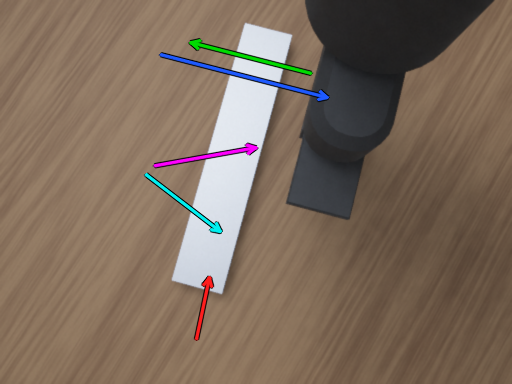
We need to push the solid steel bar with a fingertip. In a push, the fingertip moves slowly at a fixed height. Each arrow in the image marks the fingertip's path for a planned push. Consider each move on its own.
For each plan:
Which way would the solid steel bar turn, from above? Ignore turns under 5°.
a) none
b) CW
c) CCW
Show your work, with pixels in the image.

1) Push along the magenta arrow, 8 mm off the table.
Center of mass: [234, 155]
Path: [155, 165] to [255, 147]
Looking along the push, its line passes 2 mm left of the center of mass.
That leaves almost no lever to turn it.
Answer: a

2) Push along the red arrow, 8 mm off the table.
Center of mass: [234, 155]
Path: [196, 338] to [209, 277]
Looking along the push, its line passes 1 mm right of the center of mass.
That leaves almost no lever to turn it.
Answer: a
